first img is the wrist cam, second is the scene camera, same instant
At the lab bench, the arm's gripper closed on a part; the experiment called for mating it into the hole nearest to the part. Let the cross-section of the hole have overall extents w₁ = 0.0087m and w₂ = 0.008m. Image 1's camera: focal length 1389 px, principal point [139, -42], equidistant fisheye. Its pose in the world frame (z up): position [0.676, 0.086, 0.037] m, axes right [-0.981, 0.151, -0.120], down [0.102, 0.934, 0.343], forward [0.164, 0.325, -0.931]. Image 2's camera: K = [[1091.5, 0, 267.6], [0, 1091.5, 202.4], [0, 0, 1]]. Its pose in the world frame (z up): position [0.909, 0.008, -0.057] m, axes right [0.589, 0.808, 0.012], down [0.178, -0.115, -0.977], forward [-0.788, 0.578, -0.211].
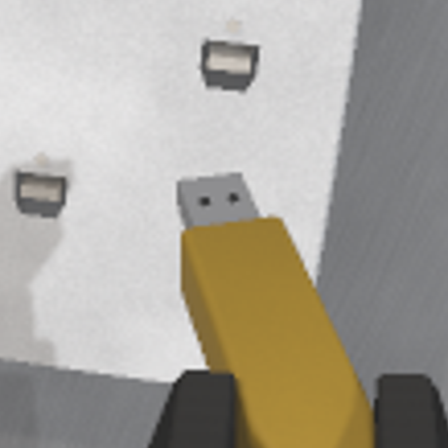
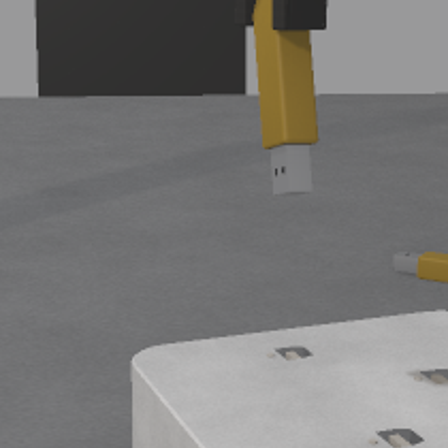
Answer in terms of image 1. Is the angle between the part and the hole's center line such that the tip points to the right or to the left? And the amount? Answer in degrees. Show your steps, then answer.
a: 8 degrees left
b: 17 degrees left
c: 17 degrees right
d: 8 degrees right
Tip at [208, 199]
30 mm back along its center line: [270, 350]
If it were straight, that would be at [187, 340]
The difference has a component of 83.9 px to the right
At about 9.45 px/mm, that's 83.9 / 9.45 = 8.9 mm
Its rear end leans asin(8.9 / 30) = 17° that way, so its tip points to the left
Answer: b

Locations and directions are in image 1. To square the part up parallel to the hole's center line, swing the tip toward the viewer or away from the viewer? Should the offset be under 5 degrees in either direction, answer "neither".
neither

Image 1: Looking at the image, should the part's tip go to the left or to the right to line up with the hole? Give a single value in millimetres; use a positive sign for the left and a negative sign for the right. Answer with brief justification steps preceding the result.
Tip at [208, 199], hole at [228, 66]
Gap along the axis ≈ 41.8 mm
Pushed straight in, it lands at [229, 61]
Its miss has a component of 0.2 px to the right
Scale that way ≈ 6.61 px/mm
Offset = 0.2 / 6.61 = 0.0 mm
Answer: 0.0

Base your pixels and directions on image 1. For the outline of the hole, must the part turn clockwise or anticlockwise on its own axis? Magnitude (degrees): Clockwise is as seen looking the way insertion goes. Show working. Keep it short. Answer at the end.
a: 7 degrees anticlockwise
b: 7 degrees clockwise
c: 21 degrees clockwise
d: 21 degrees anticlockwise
Across its tip, its midline runs from [177, 203] to [240, 195]
Matched to the hole, that would run from [177, 200] to [240, 198]
So it's rolled about 7° anticlockwise
Answer: b
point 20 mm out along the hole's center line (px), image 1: [219, 126]
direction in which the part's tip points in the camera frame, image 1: [-0.18, -0.39, 0.90]
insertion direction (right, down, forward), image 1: [0.12, -0.34, 0.93]
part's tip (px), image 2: [294, 193]
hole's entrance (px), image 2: [294, 352]
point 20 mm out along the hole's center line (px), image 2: [295, 277]
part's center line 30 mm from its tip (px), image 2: [285, 74]
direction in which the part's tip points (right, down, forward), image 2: [0.07, 0.99, -0.08]
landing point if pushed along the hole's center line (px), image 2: [291, 353]

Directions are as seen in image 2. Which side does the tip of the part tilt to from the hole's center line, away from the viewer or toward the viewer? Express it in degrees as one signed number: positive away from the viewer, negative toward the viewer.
-16

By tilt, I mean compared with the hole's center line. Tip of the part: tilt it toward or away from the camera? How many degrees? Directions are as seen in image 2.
Away, 16°
